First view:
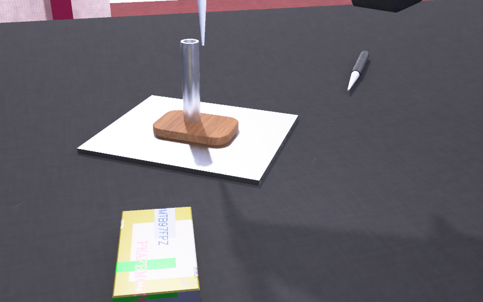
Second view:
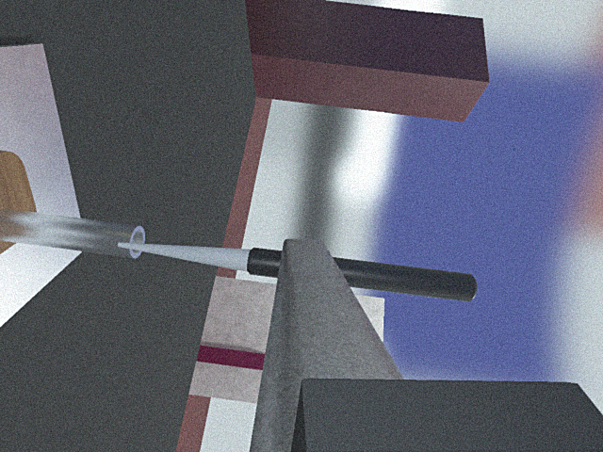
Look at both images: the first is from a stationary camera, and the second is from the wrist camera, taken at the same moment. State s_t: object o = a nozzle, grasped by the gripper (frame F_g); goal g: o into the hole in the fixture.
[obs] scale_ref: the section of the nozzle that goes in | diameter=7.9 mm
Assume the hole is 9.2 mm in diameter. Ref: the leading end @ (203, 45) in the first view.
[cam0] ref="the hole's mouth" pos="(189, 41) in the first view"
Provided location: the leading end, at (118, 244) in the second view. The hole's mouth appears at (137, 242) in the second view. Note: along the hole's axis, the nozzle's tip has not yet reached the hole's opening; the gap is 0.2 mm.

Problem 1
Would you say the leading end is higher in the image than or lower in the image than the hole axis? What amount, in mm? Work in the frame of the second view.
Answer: 1.8 mm lower
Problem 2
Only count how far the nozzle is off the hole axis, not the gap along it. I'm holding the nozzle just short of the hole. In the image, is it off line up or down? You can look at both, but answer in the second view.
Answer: down
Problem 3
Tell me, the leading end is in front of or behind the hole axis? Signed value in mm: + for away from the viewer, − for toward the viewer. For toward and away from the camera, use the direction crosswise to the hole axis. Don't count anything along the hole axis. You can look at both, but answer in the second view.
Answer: -14.5
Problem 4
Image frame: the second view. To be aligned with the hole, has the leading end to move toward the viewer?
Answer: No
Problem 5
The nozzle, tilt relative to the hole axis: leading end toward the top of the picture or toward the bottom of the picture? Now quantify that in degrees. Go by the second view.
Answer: 0°
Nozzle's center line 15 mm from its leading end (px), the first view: (202, 22)
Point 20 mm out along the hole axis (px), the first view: (188, 12)
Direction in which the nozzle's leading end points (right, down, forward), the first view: [-0.01, 0.89, 0.46]
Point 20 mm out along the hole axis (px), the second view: (188, 248)
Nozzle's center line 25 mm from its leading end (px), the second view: (189, 253)
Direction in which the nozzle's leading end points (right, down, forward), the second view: [-0.99, -0.12, 0.03]
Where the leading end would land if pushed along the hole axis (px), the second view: (118, 244)
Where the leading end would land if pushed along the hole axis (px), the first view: (203, 45)
